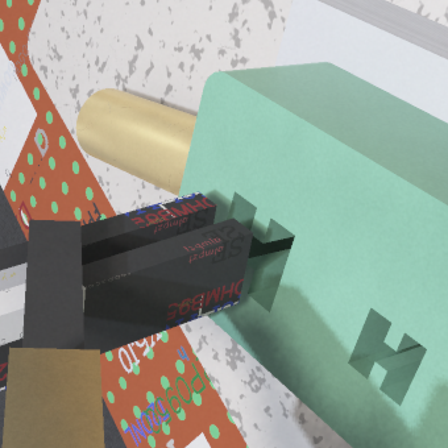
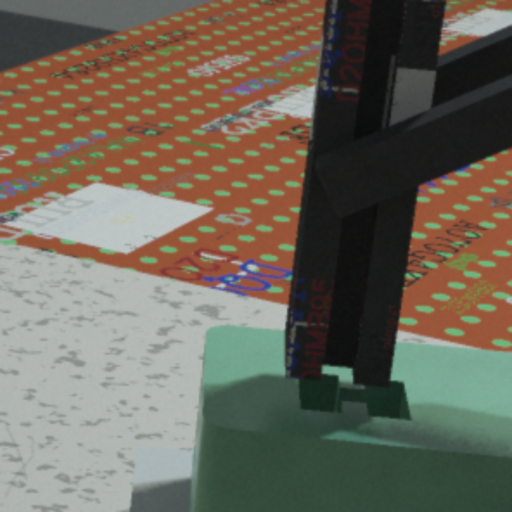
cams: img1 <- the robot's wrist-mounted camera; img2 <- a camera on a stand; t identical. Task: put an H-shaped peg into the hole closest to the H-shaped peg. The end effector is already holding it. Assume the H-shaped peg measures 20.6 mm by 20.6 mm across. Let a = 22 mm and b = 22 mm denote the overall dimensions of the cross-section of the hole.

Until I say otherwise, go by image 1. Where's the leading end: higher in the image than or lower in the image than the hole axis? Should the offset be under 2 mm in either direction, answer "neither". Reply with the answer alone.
Higher
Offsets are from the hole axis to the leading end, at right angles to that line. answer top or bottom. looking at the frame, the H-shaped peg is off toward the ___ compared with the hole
top
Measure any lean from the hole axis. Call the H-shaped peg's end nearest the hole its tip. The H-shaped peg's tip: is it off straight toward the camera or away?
Toward, by 3.7°.
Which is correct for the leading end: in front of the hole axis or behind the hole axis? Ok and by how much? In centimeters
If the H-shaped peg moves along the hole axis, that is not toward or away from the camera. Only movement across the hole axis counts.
Behind, 0.3 cm
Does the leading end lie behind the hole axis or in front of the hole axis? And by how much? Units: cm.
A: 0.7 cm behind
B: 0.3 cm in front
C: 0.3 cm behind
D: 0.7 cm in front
C
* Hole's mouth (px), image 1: (252, 251)
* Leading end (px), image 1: (218, 247)
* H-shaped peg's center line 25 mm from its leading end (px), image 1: (134, 275)
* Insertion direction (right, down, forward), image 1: [0.85, -0.20, 0.48]
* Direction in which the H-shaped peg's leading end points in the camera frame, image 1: [0.86, -0.29, 0.42]
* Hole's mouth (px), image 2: (353, 395)
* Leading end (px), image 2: (335, 359)
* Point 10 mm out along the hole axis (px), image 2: (358, 349)
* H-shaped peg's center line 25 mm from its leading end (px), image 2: (350, 248)
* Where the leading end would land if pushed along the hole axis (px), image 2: (331, 392)
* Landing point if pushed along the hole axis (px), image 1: (240, 242)
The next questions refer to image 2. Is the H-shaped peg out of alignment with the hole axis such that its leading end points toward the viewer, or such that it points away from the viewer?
Away
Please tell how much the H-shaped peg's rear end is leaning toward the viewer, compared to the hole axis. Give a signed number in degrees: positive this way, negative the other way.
6.1
